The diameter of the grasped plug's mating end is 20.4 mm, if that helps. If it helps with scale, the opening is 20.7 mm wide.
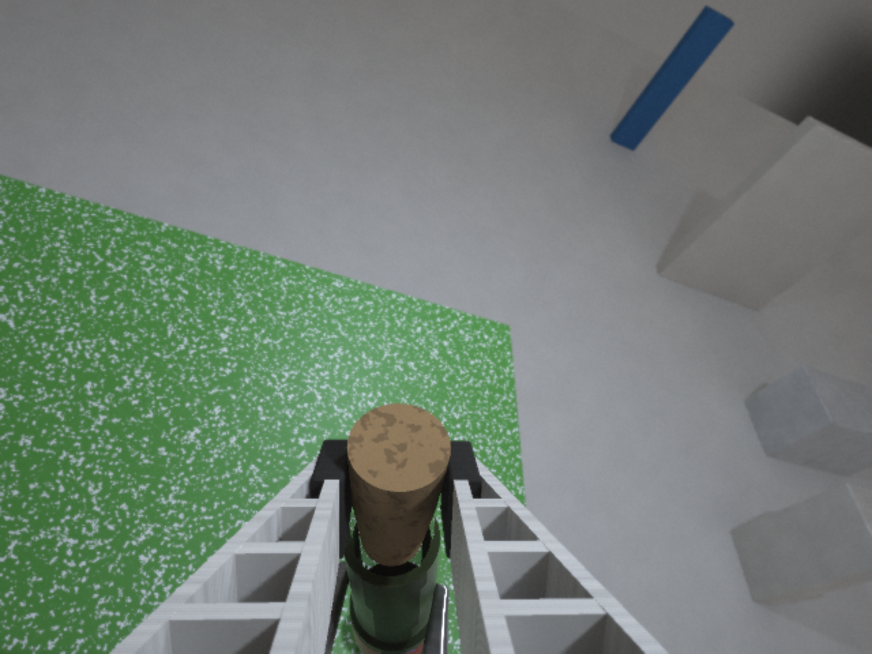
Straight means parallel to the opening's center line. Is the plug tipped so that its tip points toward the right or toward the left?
Its tip points toward the left.

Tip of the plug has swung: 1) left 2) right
1

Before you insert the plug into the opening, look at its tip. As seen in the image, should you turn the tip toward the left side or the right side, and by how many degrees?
The right side, 3.4 degrees
